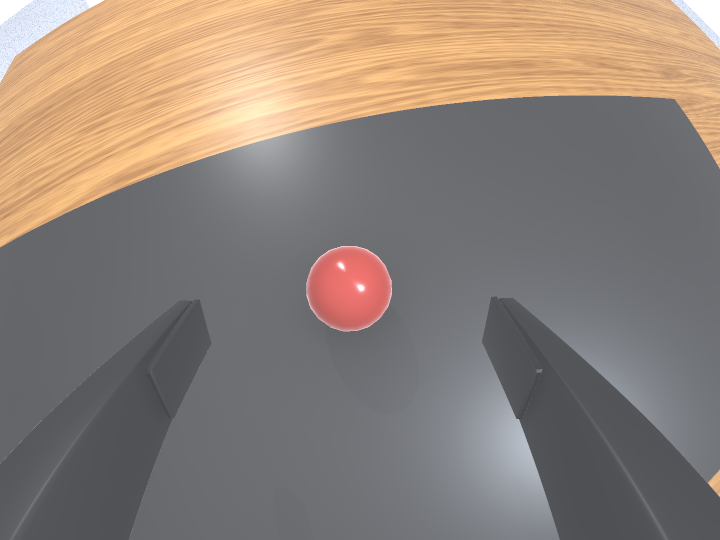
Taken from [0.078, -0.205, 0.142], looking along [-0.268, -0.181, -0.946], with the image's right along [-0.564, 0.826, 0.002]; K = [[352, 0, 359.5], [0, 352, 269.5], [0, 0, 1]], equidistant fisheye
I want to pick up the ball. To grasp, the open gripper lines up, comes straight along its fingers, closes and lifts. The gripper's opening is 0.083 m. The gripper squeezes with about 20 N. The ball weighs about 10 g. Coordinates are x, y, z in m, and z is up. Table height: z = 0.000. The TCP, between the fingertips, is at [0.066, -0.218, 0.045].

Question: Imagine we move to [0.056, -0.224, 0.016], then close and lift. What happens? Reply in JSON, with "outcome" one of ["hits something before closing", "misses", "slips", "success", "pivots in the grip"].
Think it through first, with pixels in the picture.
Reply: Open fingertips: [240, 304] and [459, 302]
Their height above the table: 0.016 m
Way in: clear.
The fingers overlap it by 0.011 m from their tips.
Width at the pads: 0.029 m
Once gripped, the pads press on it about 20° from head-on.
Weight: about 10 g
Center of mass: [349, 288]
The pads can hold that.
Answer: {"outcome": "success"}
